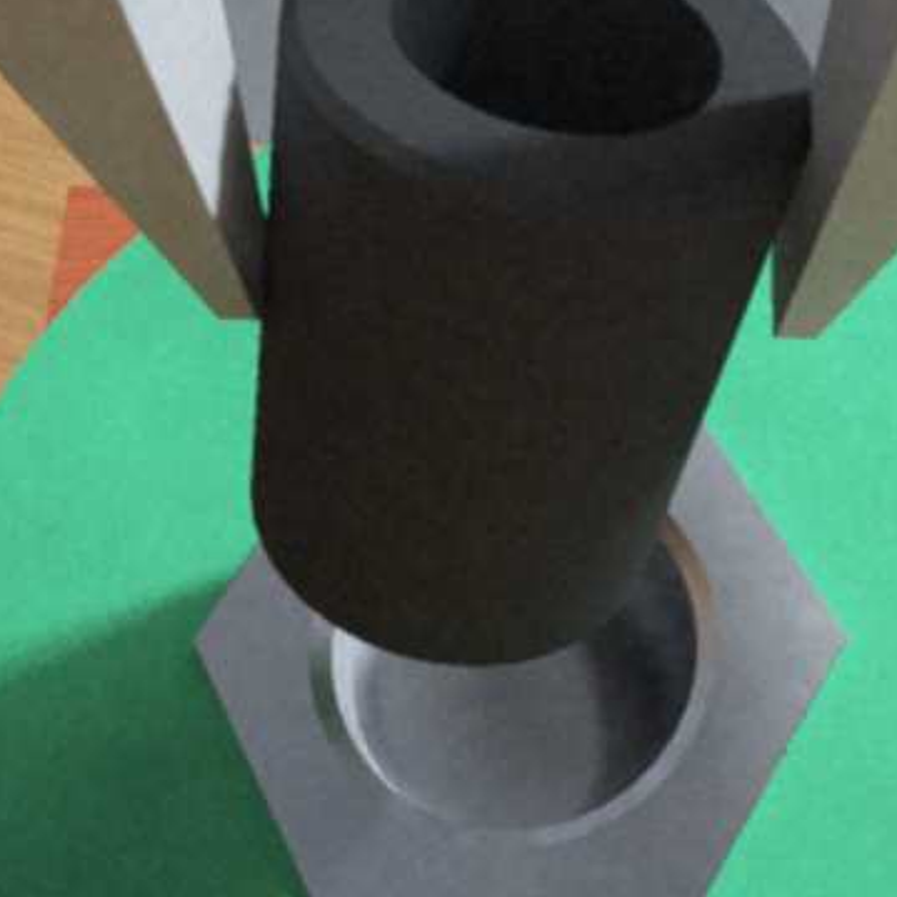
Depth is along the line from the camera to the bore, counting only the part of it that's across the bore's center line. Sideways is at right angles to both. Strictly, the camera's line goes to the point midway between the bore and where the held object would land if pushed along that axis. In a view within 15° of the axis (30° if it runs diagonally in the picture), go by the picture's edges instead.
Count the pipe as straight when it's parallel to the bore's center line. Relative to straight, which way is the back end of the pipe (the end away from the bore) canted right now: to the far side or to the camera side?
Far side

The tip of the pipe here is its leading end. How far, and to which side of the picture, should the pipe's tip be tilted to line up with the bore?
24° to the right

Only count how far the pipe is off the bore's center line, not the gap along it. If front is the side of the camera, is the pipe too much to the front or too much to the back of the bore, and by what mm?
Too much to the back, 6.3 mm.

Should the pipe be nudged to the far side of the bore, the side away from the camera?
No
